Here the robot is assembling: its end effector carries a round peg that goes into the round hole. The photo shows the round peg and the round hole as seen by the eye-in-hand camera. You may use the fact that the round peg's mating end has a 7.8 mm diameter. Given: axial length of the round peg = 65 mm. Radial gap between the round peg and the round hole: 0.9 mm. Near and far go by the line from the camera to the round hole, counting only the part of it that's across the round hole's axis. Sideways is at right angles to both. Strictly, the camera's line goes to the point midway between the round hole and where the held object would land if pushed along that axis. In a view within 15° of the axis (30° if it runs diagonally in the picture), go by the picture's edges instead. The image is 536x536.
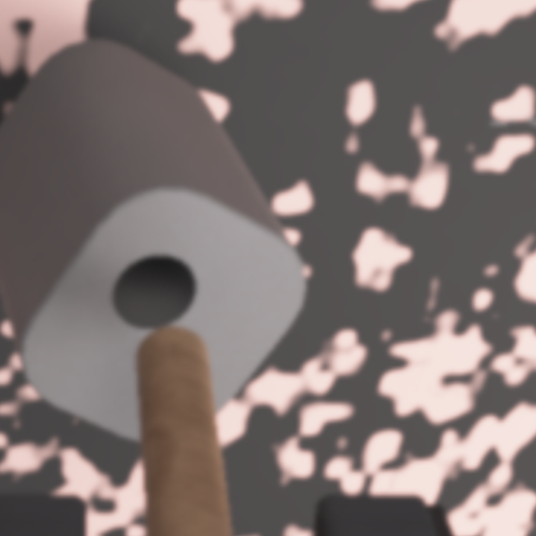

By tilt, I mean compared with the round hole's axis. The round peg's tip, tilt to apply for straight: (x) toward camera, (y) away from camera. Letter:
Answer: x
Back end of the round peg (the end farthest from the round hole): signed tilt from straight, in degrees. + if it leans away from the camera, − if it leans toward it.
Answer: -4.2°
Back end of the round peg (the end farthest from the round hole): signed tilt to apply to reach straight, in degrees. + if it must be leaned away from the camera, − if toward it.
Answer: 4.2°
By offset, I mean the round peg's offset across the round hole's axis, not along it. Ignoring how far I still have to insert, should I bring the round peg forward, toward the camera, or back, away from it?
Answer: I should bring it forward.
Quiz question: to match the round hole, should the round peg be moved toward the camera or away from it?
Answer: Toward it
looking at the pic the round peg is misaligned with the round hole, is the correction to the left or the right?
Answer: to the right
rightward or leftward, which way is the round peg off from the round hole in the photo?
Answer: leftward
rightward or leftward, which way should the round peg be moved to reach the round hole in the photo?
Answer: rightward
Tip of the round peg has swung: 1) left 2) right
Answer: 2
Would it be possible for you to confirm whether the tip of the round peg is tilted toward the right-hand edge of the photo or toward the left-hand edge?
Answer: It is tilted toward the right-hand edge.
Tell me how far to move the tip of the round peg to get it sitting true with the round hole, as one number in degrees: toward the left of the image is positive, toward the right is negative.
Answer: 9.5°
